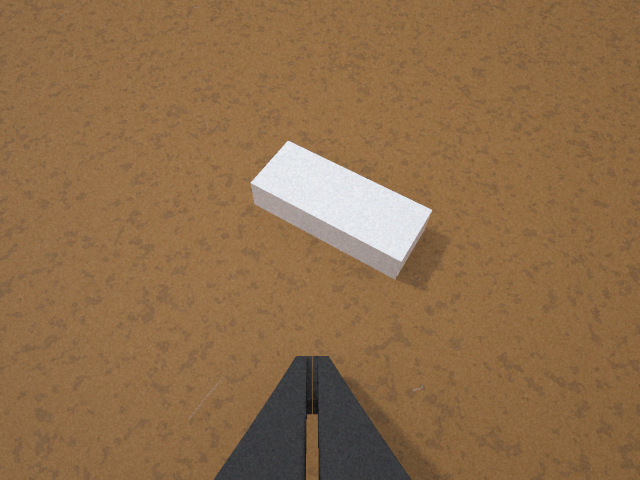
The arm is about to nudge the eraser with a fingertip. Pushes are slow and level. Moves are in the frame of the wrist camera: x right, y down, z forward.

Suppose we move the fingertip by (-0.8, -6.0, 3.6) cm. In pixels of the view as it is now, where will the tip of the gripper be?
(291, 165)

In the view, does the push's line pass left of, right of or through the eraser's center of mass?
Left of it

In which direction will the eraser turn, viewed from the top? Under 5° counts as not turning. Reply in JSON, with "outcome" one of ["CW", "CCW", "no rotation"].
{"outcome": "CW"}

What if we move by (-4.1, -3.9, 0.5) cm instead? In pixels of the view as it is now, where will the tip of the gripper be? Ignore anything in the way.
(168, 218)

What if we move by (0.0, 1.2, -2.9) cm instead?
(310, 455)

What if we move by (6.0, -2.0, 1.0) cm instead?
(518, 286)

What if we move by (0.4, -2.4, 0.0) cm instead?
(327, 274)

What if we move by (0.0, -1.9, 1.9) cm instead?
(313, 284)
